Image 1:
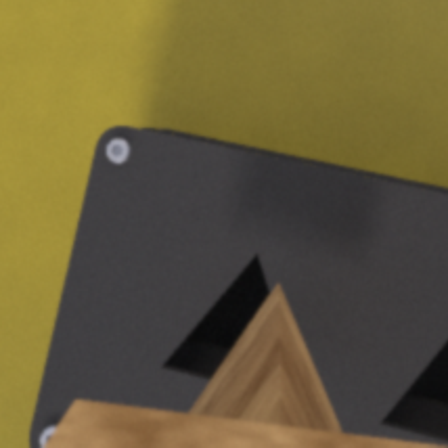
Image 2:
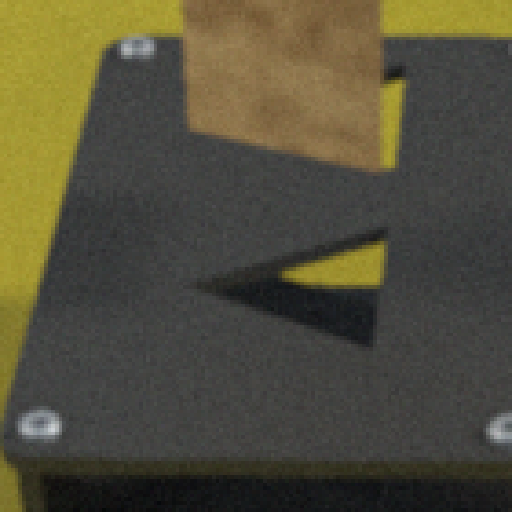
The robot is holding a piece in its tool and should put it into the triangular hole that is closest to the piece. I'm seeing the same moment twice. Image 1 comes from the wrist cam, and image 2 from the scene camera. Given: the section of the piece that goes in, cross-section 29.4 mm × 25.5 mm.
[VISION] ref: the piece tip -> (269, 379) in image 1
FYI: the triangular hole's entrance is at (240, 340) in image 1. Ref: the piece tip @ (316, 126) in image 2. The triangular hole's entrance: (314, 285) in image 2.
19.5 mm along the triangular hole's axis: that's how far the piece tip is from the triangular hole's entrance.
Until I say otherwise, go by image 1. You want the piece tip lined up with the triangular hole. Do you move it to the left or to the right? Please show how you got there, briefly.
Leading end at (269, 379), triangular hole at (240, 340)
Gap along the axis ≈ 19.5 mm
Pushed straight in, it lands at (278, 352)
Its miss has a component of 37.6 px to the right
Scale that way ≈ 4.8 px/mm
Offset = 37.6 / 4.8 = 7.8 mm
So: Left

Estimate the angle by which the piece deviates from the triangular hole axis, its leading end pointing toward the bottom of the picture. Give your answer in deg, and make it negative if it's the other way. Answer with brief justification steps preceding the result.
Leading end at (269, 379)
20 mm back along its center line: (268, 420)
If it were straight, that would be at (257, 414)
The difference has a component of 5.5 px toward the bottom of the picture
At about 6.86 px/mm, that's 5.5 / 6.86 = 0.8 mm
Its back end leans asin(0.8 / 20) = 2° that way, so its leading end points toward the top of the picture
So: -2

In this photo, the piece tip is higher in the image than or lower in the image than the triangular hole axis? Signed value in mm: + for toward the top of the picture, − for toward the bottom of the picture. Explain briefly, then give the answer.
Leading end at (269, 379), triangular hole at (240, 340)
Gap along the axis ≈ 19.5 mm
Pushed straight in, it lands at (278, 352)
Its miss has a component of 11.2 px toward the bottom of the picture
Scale that way ≈ 5.2 px/mm
Offset = 11.2 / 5.2 = 2.2 mm
So: -2.2

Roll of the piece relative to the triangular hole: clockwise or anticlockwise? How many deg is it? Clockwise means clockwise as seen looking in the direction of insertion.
5° anticlockwise

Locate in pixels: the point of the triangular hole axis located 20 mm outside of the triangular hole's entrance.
(226, 366)

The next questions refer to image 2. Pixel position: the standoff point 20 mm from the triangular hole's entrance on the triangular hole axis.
(306, 154)

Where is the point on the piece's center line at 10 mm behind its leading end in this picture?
(314, 54)

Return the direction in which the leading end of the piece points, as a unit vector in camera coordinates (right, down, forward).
[0.00, 0.79, 0.62]

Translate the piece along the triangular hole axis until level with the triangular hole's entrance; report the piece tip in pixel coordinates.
(323, 253)

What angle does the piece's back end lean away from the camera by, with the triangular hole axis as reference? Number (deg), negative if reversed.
5

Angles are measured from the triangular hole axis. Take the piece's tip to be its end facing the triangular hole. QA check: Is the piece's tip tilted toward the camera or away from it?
The tip is tilted 5° toward the camera.

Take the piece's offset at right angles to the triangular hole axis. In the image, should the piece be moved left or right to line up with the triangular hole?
Left
